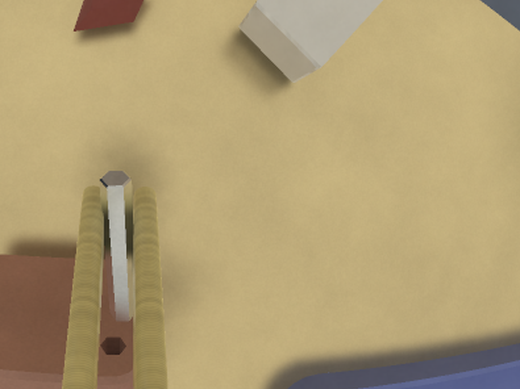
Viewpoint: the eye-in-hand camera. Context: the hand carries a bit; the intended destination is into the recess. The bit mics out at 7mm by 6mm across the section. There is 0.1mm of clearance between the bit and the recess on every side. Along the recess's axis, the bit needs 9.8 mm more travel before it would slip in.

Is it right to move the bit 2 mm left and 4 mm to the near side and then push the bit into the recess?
Not yet. Tilt the bit's rear end 3° right and 2° to the far side, pivoting on its tip. Then make that move, and slide it straight in.
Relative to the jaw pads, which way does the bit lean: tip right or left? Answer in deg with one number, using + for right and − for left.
3
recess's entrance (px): (113, 345)
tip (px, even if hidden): (123, 313)
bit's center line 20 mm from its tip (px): (120, 262)
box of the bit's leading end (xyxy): [112, 305, 133, 320]
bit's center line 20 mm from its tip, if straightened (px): (124, 260)
